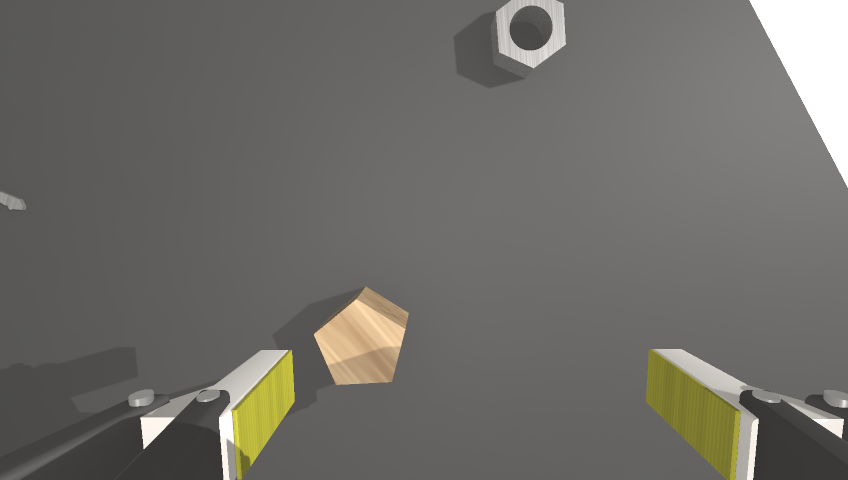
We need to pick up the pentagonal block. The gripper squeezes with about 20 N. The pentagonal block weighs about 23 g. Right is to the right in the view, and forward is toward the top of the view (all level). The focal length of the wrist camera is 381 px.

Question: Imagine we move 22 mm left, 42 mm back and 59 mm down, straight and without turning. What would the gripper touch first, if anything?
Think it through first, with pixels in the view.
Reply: Path of the gripper's tip: (468, 375) to (408, 401)
Height above the table: 101 mm to 42 mm
Nothing is in the way.
Answer: Nothing
